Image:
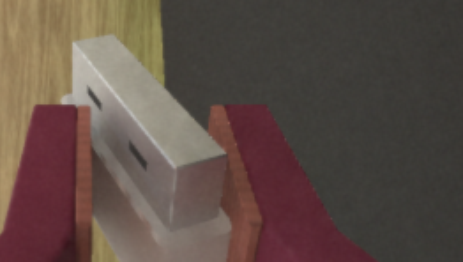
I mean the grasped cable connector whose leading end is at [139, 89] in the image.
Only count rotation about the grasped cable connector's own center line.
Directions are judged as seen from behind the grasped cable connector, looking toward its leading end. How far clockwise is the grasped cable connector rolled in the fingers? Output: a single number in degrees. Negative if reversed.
22
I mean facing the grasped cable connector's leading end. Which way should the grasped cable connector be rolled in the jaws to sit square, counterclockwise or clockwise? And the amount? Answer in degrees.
clockwise, 22°
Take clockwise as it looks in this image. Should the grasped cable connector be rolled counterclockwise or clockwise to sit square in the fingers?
clockwise
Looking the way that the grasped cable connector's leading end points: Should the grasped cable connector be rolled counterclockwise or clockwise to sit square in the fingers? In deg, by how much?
counterclockwise, 22°
